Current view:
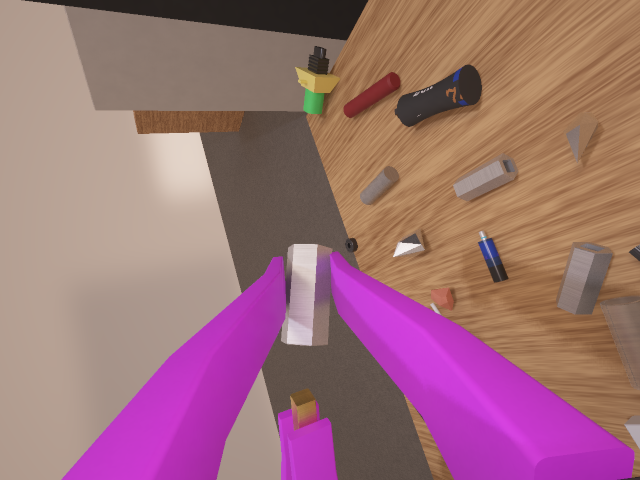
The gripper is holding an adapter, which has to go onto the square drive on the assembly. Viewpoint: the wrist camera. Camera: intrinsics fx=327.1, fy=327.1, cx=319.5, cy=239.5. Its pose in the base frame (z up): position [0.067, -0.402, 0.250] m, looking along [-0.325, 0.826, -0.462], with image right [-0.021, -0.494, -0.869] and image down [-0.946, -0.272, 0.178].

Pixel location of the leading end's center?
(304, 343)
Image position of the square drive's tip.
(302, 397)
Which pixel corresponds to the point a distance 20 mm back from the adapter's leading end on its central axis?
(306, 297)
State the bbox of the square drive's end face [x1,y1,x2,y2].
[289, 387, 315, 406]
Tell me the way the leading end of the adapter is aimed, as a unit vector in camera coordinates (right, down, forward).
[-0.05, 0.98, -0.21]
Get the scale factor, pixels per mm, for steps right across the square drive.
2.1
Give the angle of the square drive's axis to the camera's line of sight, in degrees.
53°
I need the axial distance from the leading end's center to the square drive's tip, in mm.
29 mm
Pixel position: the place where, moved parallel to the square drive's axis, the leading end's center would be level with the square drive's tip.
(309, 400)
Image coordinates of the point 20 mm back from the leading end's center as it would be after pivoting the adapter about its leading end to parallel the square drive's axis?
(300, 301)
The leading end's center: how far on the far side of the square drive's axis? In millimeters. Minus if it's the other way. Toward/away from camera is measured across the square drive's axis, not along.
-3
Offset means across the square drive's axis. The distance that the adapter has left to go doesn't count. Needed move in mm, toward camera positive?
-3 mm
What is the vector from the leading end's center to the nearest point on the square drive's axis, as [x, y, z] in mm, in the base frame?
[-0.5, 4.1, 1.4]
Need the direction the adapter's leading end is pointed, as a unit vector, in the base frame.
[-0.85, -0.41, 0.32]
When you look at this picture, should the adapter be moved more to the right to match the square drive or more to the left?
left
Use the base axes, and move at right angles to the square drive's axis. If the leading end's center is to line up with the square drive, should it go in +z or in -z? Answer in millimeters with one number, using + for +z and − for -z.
+1
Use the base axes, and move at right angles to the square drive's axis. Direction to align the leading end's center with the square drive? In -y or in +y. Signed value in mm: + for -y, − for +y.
-4
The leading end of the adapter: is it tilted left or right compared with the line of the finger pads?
left
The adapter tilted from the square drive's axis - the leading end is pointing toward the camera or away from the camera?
toward
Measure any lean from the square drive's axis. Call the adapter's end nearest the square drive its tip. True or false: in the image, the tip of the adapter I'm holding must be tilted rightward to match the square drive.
True
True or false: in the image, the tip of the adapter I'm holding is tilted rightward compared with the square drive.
False
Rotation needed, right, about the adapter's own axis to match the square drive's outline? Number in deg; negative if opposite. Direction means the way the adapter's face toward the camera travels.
+35
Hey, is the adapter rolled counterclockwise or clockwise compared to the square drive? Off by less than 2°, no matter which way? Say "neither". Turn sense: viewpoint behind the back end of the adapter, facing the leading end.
clockwise
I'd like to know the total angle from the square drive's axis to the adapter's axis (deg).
25°
